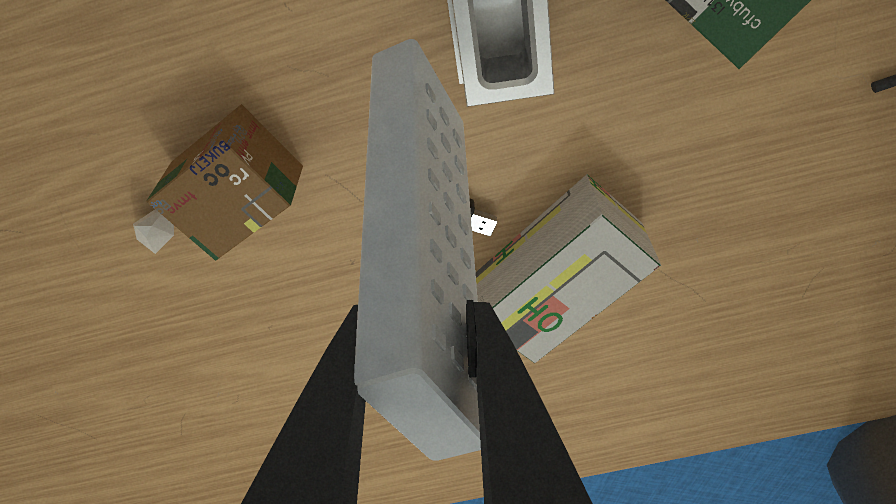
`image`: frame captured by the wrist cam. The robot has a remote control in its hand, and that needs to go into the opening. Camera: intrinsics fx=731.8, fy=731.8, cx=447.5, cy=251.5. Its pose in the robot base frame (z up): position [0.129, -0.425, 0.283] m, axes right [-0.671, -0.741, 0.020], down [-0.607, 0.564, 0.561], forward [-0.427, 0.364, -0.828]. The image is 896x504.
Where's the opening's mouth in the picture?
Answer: (502, 27)

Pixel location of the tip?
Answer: (419, 91)

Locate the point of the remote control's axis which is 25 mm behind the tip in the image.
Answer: (420, 143)

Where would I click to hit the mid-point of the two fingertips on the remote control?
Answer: (422, 315)

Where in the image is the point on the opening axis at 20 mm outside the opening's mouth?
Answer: (508, 46)

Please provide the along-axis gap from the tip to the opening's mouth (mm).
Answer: 27.0

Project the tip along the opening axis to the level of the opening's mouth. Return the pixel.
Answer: (420, 61)

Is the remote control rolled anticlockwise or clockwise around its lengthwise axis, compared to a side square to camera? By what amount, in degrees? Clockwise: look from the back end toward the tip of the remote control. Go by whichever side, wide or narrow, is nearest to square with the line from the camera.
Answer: 25.7 degrees anticlockwise

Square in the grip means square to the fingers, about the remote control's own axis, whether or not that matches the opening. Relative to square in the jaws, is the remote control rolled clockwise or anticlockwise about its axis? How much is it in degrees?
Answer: 24.7 degrees anticlockwise

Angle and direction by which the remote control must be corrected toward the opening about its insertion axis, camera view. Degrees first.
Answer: 16.9° clockwise

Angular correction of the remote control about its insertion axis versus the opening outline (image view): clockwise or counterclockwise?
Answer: clockwise

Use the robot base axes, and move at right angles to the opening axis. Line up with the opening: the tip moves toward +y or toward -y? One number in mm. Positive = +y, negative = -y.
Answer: -28.2

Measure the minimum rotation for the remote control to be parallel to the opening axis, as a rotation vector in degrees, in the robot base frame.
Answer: [9, 11, 0]

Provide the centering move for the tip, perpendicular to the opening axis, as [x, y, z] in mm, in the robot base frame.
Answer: [-10.0, -28.2, 0.0]

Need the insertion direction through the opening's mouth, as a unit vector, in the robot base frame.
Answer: [0.00, 0.00, -1.00]

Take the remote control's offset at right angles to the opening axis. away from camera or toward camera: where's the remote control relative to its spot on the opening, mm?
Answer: away from camera, 8.3 mm

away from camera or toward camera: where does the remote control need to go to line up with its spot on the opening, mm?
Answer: toward camera, 8.3 mm

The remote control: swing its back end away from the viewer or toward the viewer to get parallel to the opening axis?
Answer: toward

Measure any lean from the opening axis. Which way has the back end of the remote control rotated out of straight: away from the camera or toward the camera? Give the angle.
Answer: Away from the camera, 14.1°

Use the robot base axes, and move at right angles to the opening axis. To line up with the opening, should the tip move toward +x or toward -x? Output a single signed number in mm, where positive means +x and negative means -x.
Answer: -10.0
